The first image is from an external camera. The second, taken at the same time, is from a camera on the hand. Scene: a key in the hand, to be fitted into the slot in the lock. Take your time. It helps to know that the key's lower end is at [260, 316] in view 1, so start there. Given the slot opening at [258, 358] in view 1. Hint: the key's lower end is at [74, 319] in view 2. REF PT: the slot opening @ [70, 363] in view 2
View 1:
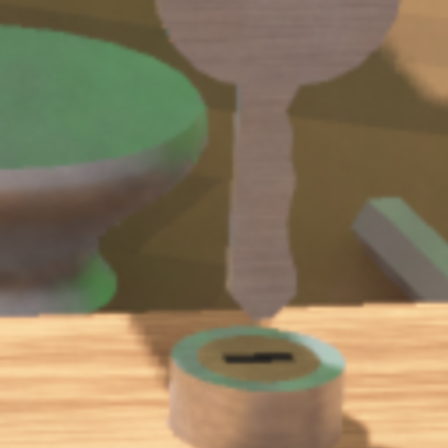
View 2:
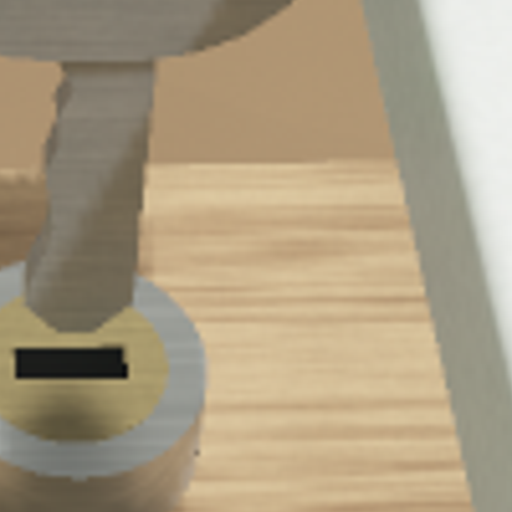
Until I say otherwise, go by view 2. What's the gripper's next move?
It's lined up and straight, so push it straight in.
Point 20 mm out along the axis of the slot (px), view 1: [267, 183]
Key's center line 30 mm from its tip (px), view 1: [275, 50]
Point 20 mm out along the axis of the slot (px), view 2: [86, 166]
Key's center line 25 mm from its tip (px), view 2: [94, 60]
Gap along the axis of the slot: 5 mm
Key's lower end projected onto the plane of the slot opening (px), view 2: [70, 365]
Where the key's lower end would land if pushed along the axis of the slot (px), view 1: [258, 358]
